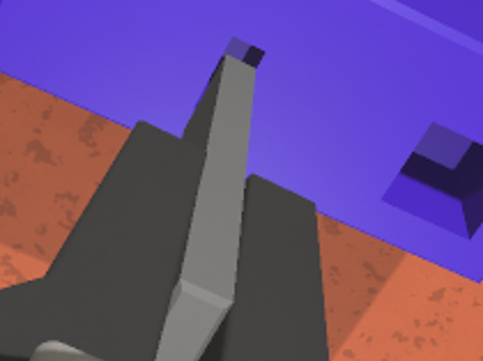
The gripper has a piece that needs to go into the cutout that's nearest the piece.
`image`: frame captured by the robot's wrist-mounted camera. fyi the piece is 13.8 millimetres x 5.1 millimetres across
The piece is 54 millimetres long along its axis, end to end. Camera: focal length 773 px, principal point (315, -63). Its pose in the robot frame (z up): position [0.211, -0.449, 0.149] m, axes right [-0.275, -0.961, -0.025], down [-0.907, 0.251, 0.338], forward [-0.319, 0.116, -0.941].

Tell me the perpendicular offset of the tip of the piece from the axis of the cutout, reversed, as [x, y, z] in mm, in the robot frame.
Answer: [1.9, -1.9, 0.0]
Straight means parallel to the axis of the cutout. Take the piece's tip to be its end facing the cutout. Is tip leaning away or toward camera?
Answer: away
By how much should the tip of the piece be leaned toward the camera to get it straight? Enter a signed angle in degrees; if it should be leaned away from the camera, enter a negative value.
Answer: 8°
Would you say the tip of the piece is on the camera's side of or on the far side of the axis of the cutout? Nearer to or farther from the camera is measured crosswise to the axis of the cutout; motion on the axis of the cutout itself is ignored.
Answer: far side
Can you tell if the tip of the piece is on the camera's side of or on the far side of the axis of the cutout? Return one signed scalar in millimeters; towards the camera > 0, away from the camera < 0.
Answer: -2.6
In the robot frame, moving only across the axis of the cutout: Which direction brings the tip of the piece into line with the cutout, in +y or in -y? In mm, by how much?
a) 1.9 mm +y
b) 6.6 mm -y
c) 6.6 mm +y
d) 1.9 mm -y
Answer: d
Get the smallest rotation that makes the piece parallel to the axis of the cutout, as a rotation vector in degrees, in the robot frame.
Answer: [-5, -6, 0]
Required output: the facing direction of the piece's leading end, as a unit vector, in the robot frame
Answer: [-0.10, 0.09, -0.99]
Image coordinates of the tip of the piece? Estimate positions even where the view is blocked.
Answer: (220, 96)
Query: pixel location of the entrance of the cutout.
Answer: (229, 80)
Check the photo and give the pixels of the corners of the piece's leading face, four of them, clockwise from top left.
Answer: (228, 57), (250, 68), (212, 135), (190, 124)
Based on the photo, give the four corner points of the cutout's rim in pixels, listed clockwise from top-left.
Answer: (232, 36), (266, 51), (226, 123), (193, 108)
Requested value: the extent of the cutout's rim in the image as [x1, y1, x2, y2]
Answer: [193, 36, 266, 123]
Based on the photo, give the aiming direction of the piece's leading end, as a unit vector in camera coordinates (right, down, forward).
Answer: [-0.04, -0.22, 0.97]
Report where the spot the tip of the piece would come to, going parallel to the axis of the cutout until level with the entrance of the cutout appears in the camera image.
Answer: (221, 93)
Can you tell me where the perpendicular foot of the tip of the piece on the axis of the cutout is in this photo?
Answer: (228, 83)
